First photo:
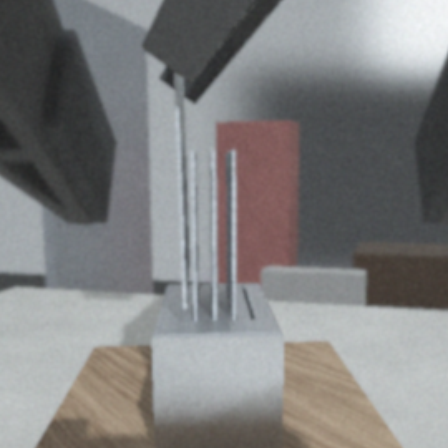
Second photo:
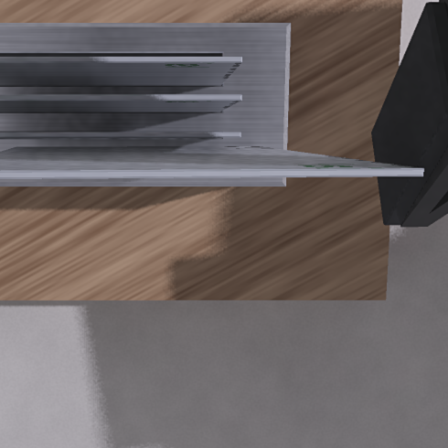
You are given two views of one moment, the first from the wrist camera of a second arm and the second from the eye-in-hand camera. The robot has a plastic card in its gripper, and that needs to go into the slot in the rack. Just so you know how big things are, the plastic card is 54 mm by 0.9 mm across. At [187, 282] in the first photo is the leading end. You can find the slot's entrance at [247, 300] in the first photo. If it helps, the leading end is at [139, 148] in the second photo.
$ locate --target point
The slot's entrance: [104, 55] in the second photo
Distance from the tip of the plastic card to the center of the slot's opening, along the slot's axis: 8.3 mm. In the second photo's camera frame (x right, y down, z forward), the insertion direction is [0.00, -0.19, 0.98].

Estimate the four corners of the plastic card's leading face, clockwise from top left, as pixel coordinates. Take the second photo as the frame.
[23, 146], [251, 146], [251, 150], [23, 150]
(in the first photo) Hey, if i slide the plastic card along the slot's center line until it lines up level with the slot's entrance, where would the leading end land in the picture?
[187, 306]
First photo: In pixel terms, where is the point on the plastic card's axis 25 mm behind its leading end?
[184, 208]
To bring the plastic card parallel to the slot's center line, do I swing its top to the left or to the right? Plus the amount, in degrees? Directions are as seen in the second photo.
Left, 6 degrees
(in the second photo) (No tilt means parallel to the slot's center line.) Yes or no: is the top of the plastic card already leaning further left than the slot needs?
no
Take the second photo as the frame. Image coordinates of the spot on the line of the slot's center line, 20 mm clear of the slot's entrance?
[95, 45]
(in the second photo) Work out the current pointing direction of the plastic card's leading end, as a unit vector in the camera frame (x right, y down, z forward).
[-0.11, -0.20, 0.97]
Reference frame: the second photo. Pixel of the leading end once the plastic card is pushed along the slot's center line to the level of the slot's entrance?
[140, 147]
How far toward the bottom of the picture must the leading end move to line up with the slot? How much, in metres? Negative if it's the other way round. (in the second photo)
-0.021
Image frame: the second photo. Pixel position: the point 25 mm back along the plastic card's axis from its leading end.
[147, 152]
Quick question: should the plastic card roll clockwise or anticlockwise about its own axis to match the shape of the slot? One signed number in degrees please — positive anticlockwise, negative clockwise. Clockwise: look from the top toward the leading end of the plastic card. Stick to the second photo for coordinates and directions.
0
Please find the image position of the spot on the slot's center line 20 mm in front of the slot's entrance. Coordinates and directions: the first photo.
[247, 244]
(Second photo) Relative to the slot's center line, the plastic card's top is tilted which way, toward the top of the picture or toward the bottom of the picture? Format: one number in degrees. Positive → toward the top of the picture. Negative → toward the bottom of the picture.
-1
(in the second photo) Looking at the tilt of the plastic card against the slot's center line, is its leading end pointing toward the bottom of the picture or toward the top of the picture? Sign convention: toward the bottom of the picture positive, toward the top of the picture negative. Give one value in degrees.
-1
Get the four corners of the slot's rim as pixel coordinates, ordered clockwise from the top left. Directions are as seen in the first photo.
[241, 286], [244, 286], [255, 318], [251, 318]
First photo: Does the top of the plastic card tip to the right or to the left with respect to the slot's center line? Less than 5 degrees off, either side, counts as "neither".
neither
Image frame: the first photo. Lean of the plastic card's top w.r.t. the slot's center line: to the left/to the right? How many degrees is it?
Left, 1 degree
